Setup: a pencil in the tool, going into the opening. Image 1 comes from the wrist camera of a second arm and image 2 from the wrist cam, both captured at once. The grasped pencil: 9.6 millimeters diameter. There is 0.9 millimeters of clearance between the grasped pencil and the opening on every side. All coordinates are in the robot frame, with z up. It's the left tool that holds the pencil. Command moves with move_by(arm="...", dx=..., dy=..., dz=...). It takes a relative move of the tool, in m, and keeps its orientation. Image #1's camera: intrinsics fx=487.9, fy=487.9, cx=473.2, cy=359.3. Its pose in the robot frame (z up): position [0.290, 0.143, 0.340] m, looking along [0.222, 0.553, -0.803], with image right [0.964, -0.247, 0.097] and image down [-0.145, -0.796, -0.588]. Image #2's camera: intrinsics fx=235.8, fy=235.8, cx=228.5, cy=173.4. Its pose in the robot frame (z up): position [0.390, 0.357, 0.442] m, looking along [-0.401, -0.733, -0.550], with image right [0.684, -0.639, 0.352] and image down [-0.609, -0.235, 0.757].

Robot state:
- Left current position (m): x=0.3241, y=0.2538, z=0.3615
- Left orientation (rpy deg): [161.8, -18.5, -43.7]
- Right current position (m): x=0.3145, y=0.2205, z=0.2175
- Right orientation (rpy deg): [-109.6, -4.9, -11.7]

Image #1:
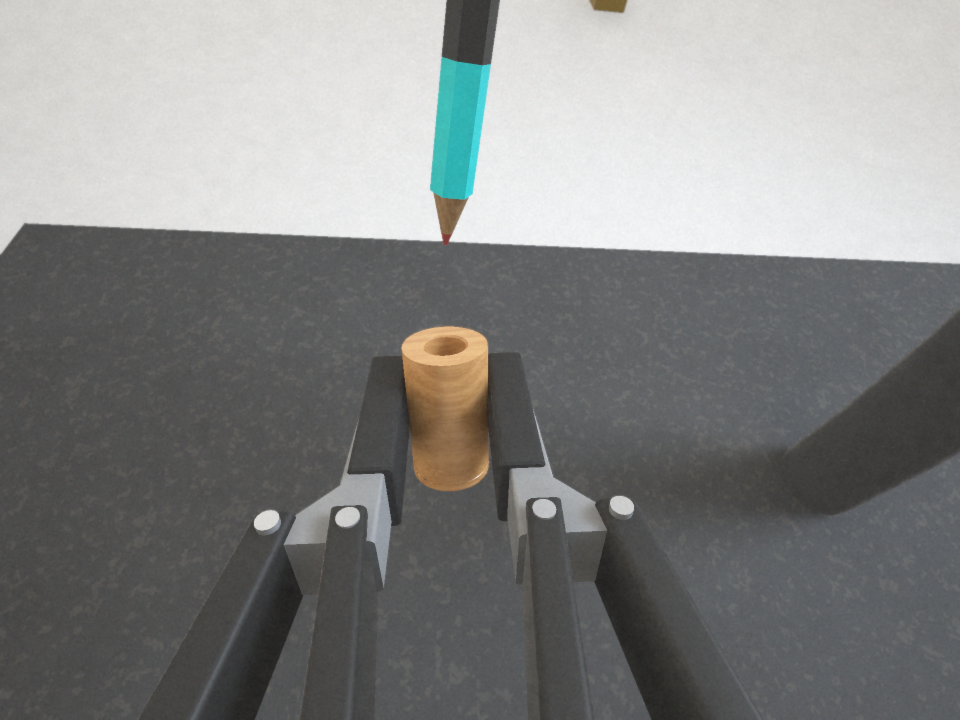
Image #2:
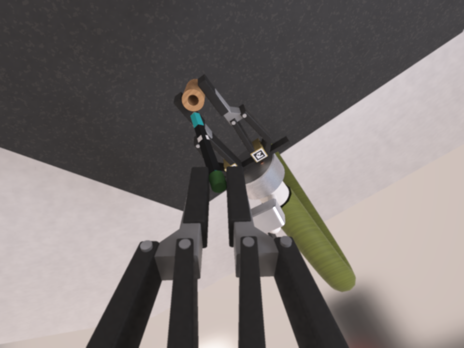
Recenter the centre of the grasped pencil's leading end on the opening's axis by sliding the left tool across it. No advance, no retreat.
move_by(arm="left", dx=-0.0008, dy=0.0029, dz=-0.0014)
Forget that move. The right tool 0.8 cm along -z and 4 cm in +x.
move_by(arm="right", dx=0.0400, dy=0.0000, dz=-0.0080)
